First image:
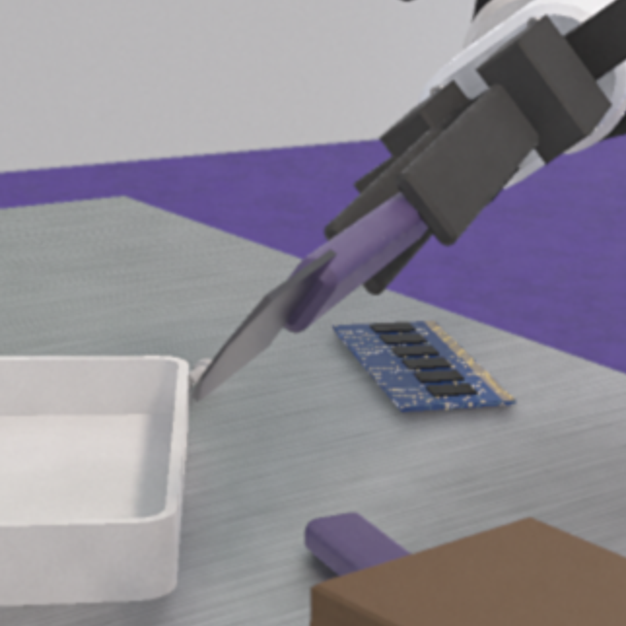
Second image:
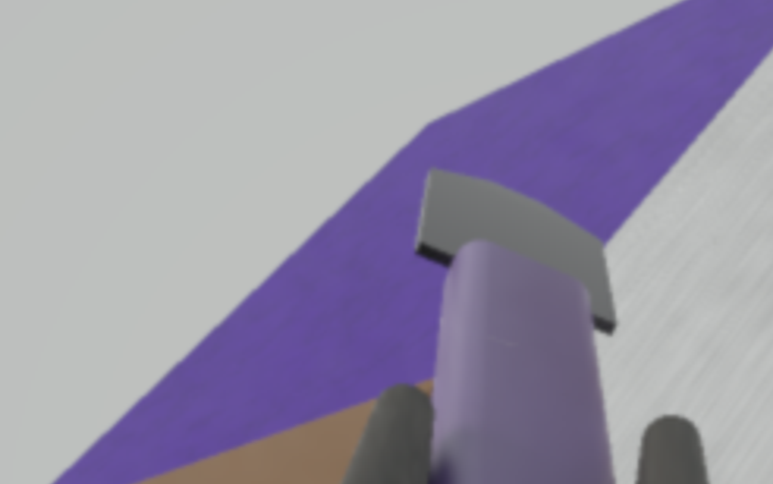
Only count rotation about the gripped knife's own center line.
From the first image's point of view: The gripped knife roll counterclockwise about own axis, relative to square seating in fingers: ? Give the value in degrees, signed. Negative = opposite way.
18
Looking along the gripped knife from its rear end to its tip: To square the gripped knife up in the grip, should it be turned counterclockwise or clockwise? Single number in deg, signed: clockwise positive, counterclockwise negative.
-18
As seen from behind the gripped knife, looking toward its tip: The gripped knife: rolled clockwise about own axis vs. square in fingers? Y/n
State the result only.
yes
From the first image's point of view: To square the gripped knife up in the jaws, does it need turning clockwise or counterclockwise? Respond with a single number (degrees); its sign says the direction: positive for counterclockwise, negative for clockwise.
-18
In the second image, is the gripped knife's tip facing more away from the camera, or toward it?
away
